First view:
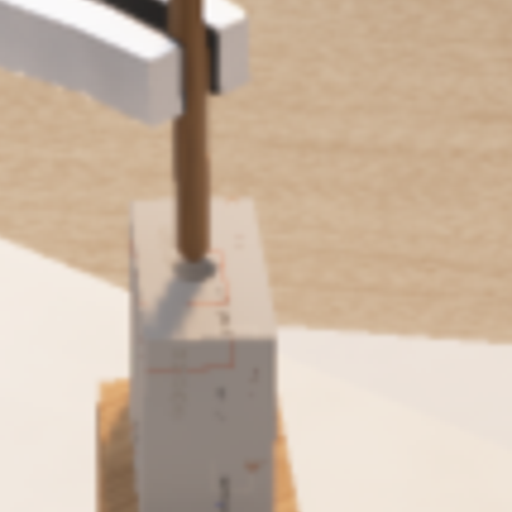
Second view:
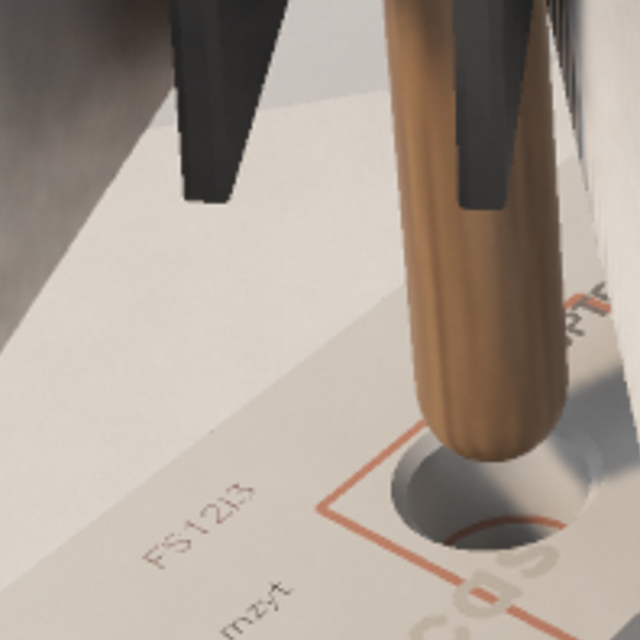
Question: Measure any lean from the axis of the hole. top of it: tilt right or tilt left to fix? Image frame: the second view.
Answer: left
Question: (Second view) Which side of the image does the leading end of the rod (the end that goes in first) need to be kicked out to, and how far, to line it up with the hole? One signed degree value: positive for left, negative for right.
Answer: -3°
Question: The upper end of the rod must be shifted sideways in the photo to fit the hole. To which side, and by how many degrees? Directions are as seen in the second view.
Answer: Left, 3°
